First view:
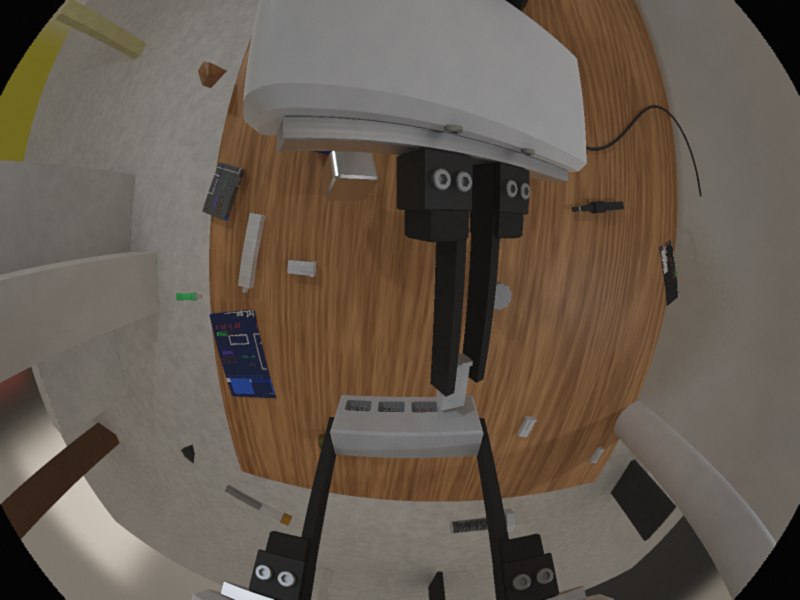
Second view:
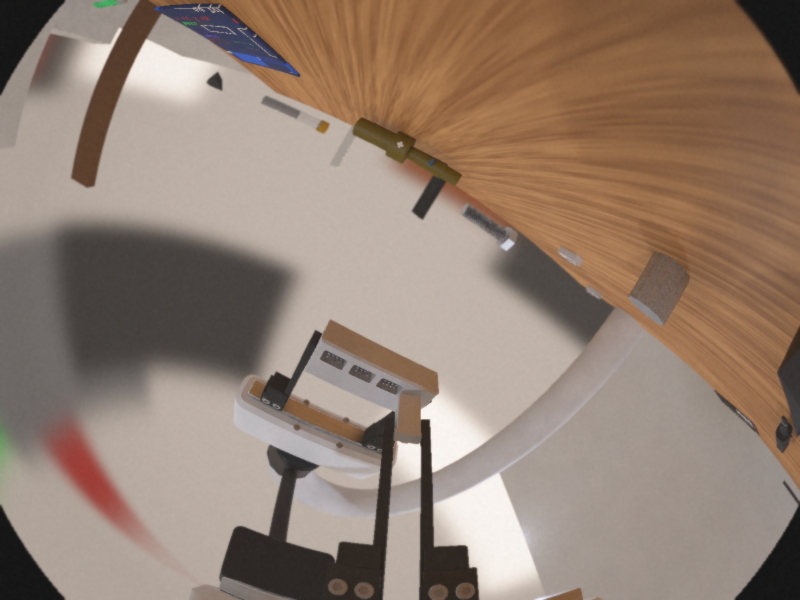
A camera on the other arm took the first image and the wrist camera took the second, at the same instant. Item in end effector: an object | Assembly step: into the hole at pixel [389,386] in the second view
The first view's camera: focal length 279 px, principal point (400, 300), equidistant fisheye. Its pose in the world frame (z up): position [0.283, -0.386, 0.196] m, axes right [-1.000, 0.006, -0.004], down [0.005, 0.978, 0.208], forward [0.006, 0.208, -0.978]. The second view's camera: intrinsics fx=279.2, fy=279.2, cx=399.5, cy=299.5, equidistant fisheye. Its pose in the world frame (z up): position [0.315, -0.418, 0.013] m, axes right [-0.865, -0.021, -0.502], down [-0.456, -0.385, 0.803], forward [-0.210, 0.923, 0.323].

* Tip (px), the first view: (450, 404)
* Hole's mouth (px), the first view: (424, 406)
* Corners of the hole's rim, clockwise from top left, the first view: (411, 401), (437, 401), (438, 412), (411, 412)
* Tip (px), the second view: (408, 399)
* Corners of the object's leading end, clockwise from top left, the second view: (399, 392), (421, 397), (417, 405), (395, 400)
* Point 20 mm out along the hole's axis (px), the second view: (385, 420)
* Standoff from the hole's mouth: 2.0 mm
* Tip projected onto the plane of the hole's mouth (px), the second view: (408, 396)
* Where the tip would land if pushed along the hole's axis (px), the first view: (449, 407)
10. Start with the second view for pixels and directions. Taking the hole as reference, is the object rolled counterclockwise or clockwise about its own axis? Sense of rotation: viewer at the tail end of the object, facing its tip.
Counterclockwise
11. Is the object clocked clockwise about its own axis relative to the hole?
No
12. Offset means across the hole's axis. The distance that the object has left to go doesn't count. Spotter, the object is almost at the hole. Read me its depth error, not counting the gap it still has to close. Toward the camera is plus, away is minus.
-6.0 mm
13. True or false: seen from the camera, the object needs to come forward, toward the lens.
True
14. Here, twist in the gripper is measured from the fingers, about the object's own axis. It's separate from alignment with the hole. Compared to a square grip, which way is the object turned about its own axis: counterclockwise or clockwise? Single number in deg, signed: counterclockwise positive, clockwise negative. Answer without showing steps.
-16
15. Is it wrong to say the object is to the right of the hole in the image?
No
